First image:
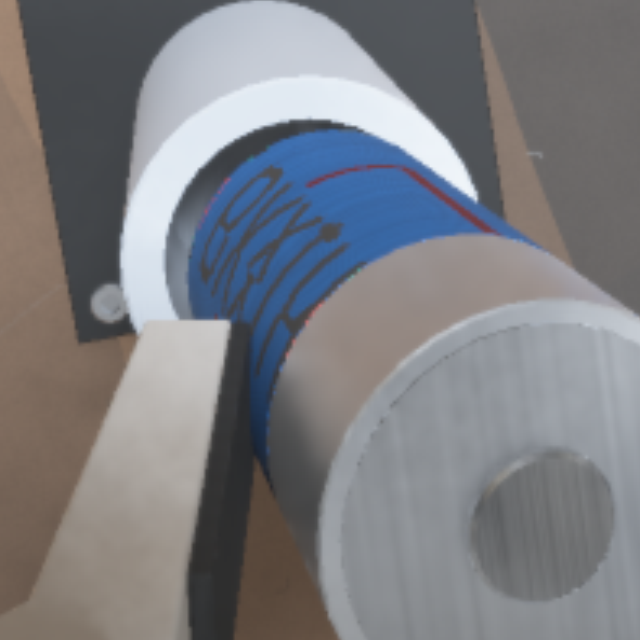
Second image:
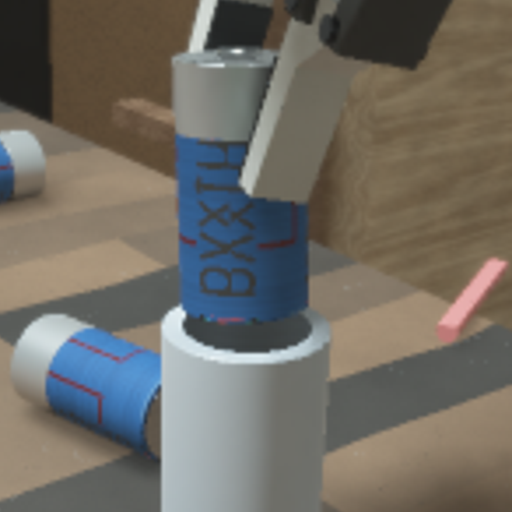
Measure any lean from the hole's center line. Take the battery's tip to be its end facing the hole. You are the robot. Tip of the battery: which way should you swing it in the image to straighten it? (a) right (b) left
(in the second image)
b
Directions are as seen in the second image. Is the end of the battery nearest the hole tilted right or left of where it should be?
right
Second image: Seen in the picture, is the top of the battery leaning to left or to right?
left
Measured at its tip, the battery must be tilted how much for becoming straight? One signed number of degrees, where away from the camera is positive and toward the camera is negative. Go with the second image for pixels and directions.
+7°
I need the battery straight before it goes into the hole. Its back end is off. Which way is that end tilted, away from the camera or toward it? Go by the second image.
Away from the camera.
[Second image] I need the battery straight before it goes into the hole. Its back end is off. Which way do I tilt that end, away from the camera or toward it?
Toward the camera.
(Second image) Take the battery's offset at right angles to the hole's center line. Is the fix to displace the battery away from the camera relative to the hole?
No
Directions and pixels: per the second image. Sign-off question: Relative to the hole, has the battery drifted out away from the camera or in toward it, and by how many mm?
Out away from the camera, 1 mm
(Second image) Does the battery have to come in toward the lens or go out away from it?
in
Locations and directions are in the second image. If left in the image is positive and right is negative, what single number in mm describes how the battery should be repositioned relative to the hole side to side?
-1 mm
